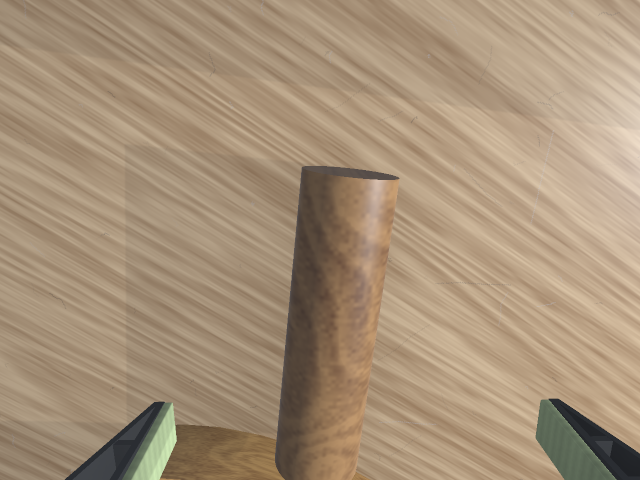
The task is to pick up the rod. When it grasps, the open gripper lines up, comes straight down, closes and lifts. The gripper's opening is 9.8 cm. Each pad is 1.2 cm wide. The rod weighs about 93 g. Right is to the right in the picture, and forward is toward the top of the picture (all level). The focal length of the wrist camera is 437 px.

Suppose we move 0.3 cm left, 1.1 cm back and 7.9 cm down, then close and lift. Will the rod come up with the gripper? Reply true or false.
true

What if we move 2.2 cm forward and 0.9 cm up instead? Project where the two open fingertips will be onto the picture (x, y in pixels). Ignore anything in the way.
(156, 364) and (566, 361)

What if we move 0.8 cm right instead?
(204, 421) and (565, 418)
